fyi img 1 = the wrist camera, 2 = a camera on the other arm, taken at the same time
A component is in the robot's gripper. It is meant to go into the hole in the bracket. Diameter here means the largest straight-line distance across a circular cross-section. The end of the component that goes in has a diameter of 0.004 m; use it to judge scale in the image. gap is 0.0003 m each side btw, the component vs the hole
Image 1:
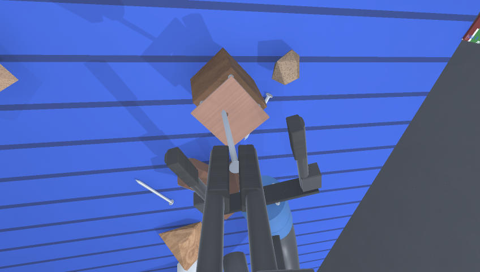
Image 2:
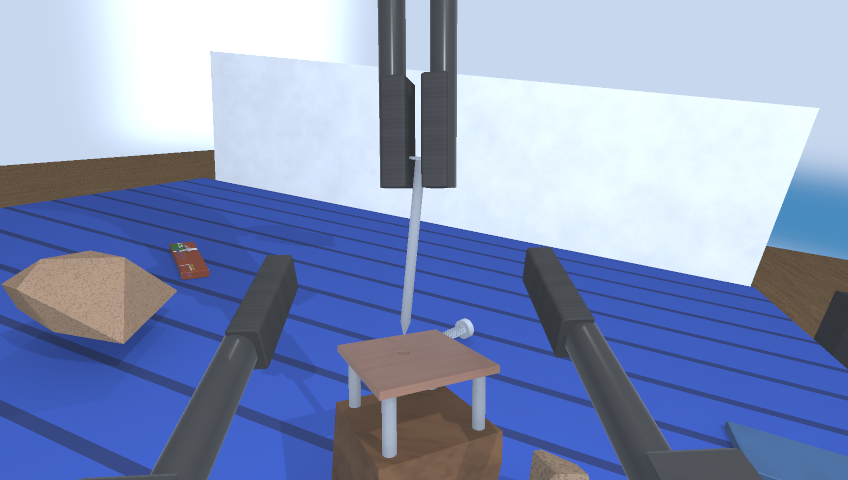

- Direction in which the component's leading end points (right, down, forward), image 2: [-0.10, 0.97, 0.21]
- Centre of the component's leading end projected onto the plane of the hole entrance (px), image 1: (223, 107)
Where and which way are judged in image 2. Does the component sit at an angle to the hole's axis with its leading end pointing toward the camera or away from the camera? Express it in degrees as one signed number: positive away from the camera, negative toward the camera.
8
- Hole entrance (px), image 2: (403, 352)
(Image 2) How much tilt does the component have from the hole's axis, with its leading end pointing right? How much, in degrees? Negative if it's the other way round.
-5
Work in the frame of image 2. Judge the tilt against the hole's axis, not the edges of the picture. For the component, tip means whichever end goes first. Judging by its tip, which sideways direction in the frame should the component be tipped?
Right
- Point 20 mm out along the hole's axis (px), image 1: (225, 124)
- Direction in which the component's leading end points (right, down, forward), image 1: [-0.17, -0.56, 0.81]
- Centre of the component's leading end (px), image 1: (223, 109)
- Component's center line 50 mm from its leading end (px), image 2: (415, 217)
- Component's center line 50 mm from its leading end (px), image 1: (231, 144)
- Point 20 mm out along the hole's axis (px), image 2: (403, 303)
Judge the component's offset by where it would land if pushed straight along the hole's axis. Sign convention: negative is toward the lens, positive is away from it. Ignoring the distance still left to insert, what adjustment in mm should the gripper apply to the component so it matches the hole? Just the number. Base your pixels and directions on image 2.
-6.8
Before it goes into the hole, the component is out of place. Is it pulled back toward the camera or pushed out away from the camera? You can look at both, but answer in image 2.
Pushed out
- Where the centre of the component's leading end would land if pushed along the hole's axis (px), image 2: (404, 346)
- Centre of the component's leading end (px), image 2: (404, 335)
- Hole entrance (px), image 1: (225, 114)
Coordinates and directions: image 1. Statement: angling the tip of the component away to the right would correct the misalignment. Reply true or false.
true
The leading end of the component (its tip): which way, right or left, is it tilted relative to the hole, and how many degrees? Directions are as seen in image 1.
Left, 8°
